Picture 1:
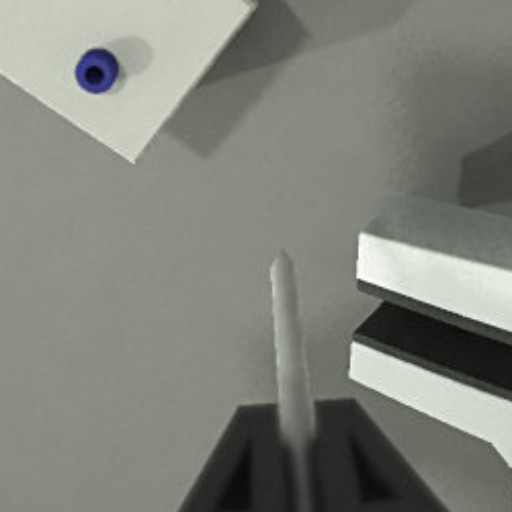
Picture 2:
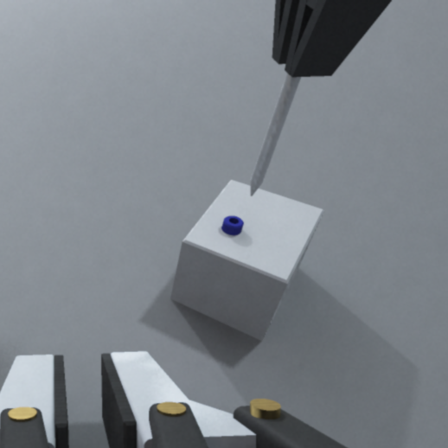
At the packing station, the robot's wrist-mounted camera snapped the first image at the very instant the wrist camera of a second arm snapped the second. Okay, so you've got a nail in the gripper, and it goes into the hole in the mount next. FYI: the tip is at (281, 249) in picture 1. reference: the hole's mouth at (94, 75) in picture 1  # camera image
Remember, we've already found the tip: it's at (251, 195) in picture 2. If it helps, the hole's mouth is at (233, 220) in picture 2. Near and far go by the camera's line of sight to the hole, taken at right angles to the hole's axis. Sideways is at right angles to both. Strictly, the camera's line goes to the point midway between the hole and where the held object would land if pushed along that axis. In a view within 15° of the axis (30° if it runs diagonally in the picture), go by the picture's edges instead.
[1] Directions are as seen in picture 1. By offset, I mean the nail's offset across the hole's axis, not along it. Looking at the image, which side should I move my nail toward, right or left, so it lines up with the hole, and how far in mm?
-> Left, 26.1 mm

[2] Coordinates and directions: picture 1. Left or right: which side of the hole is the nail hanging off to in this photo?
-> right

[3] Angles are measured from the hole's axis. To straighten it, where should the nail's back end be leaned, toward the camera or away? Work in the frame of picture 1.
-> It should be leaned away from the camera.

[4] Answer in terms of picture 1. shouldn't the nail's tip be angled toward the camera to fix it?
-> yes

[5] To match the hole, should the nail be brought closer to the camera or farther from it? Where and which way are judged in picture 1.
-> Closer

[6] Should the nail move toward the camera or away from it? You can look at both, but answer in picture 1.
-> toward
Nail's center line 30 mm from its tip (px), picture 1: (300, 464)
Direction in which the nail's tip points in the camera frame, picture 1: [-0.04, -0.33, 0.94]
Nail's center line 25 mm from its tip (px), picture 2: (291, 80)
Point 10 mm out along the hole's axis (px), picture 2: (242, 192)
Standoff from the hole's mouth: 26.9 mm
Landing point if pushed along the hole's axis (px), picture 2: (224, 283)
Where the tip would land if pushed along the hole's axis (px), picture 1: (275, 141)

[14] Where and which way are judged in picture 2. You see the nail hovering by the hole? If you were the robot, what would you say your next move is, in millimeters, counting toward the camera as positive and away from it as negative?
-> -26.2 mm
